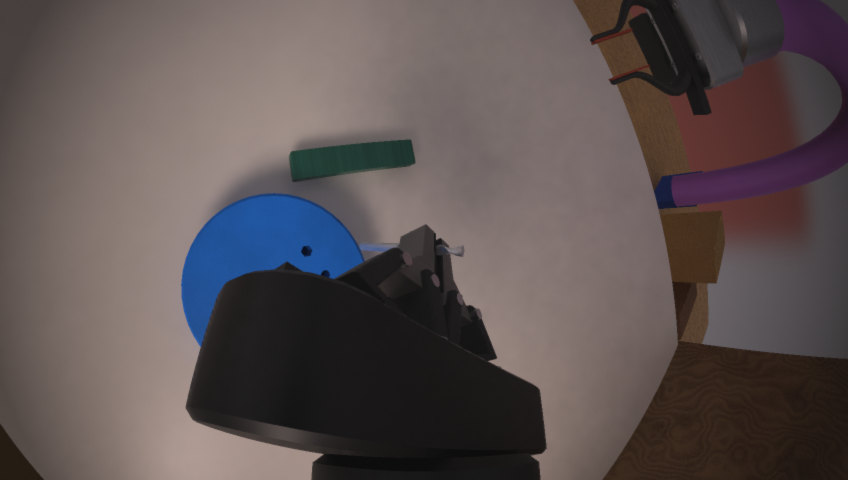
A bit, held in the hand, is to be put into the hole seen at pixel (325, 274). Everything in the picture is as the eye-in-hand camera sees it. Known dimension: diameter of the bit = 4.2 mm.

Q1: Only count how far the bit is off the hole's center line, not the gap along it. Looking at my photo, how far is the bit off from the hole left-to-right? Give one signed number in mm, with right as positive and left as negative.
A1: +15.4 mm
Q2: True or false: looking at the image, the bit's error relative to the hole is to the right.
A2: True
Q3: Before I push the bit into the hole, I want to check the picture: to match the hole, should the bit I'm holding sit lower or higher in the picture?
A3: lower
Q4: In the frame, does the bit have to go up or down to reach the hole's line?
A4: It has to go down in the frame.
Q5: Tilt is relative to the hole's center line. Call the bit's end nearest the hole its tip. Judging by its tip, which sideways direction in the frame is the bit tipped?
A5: Left
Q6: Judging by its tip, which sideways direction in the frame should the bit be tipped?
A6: Right
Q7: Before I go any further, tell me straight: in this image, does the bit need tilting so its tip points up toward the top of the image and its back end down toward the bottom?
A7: No
